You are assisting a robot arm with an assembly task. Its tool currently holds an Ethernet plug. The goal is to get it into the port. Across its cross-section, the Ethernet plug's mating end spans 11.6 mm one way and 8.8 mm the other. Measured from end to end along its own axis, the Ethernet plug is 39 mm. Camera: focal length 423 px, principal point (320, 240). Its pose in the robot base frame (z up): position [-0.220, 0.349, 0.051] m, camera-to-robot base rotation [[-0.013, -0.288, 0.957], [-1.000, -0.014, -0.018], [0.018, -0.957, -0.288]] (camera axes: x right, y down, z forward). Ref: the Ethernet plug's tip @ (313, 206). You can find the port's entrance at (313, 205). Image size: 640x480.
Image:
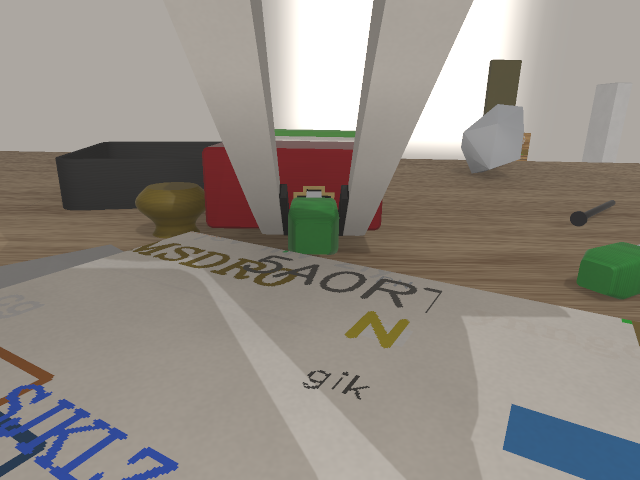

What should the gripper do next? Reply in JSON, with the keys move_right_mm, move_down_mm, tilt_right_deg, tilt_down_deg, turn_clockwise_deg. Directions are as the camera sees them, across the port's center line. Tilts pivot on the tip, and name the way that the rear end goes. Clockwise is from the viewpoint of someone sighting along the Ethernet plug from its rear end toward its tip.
{"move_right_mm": 0.0, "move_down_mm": 0.1, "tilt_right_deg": 0, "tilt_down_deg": 0, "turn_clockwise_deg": 0}

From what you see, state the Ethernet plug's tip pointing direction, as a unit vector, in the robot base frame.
[1.00, 0.00, 0.00]

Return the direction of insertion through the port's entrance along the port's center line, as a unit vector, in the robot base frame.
[1.00, 0.00, 0.00]

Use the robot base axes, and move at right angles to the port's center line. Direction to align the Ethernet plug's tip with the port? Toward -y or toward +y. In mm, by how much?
0 mm

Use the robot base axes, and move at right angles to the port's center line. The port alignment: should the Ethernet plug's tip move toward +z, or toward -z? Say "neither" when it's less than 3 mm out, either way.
neither

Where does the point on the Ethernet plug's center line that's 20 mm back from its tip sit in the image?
(313, 220)

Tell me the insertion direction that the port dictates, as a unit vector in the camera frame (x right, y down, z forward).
[-0.01, -0.29, 0.96]

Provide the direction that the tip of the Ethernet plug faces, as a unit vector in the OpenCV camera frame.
[-0.01, -0.29, 0.96]

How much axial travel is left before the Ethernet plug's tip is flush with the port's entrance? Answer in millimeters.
Can't tell exactly from nearly end-on: about 0 to 16 mm. A look from the side would settle it.

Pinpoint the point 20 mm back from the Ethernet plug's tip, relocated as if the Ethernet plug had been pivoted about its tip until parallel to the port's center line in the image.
(313, 220)

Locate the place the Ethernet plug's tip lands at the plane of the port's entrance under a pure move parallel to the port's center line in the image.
(313, 205)

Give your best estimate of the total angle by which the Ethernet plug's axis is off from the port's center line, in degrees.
0
